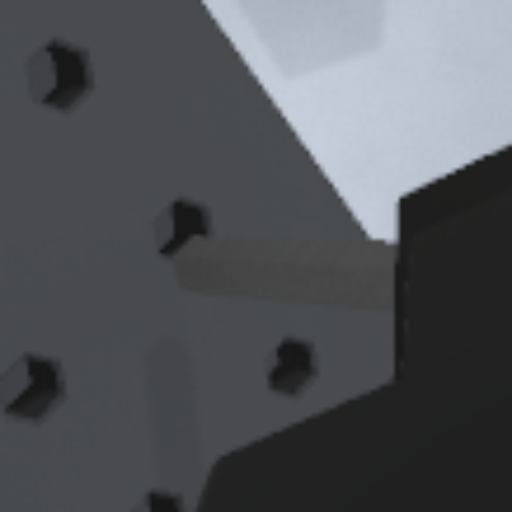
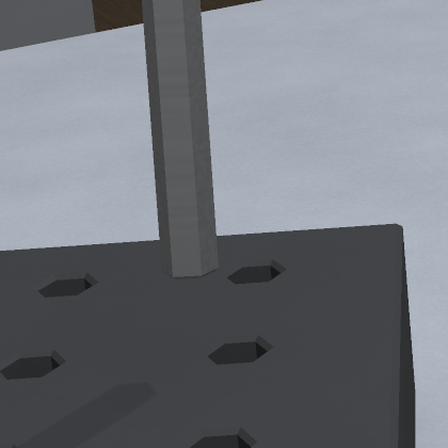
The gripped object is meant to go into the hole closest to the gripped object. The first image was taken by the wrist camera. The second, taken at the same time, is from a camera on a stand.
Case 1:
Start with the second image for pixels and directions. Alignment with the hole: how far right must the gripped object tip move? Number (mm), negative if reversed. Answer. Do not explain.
5

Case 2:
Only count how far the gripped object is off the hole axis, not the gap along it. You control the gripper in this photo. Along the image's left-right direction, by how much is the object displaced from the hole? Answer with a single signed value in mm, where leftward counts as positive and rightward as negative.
+5 mm

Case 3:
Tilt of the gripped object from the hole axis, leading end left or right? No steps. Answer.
left

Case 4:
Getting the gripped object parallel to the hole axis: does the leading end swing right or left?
right

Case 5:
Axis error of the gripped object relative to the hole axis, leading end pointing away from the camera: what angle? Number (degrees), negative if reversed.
-6

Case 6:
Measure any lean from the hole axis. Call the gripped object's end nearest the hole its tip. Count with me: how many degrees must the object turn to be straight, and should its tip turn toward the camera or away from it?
6 degrees, away from the camera.

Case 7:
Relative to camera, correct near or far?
Near

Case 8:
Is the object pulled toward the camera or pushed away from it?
pushed
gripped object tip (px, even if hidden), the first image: (197, 265)
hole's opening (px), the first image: (184, 232)
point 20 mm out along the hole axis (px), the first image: (279, 251)
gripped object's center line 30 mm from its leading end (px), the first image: (344, 274)
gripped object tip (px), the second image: (190, 272)
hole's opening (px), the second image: (237, 349)
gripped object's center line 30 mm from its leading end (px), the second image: (172, 27)
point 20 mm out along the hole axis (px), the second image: (221, 196)
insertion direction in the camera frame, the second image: [0.05, 0.96, 0.28]
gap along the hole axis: 10 mm
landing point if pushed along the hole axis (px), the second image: (198, 348)
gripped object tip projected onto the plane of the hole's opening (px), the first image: (152, 254)
